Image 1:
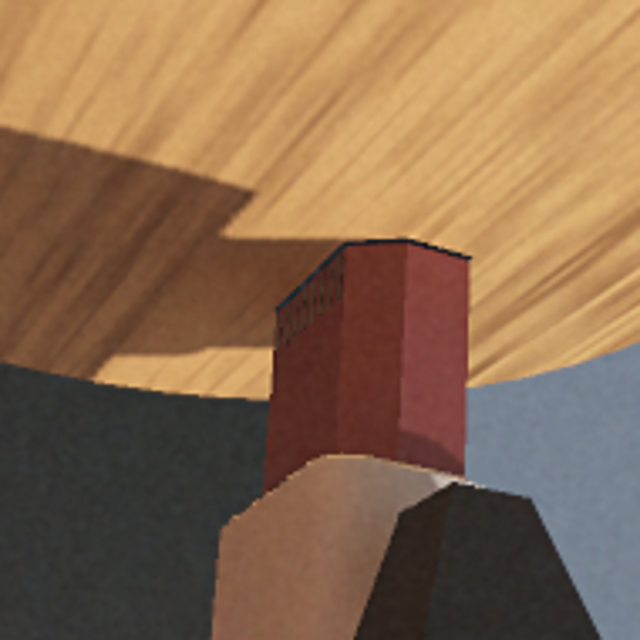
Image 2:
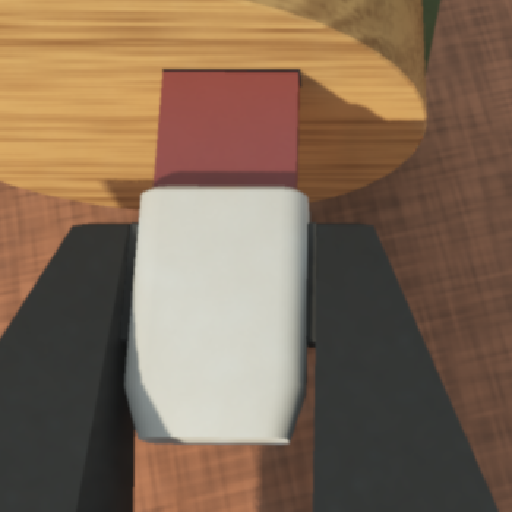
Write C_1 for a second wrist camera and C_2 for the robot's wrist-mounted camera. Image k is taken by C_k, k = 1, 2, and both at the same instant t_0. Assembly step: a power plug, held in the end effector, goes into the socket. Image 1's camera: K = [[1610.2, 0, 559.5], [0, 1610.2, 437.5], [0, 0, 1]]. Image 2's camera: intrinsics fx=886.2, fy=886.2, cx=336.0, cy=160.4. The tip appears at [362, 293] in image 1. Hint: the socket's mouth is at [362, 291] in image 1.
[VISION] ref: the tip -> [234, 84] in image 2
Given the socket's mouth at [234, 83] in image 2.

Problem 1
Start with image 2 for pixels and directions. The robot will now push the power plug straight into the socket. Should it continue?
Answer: Yes. It's lined up and straight, so slide it straight in.
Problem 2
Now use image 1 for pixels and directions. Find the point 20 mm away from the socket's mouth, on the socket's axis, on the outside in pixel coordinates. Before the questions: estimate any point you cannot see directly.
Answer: [349, 539]
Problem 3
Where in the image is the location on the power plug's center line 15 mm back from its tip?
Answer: [352, 476]
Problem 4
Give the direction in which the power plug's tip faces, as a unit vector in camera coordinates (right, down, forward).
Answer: [0.00, -0.93, 0.38]
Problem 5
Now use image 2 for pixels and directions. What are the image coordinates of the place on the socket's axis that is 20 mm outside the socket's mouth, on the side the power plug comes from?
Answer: [228, 219]
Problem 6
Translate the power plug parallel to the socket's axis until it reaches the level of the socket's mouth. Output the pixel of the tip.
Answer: [234, 83]
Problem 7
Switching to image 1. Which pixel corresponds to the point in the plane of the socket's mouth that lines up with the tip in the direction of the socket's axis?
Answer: [362, 291]
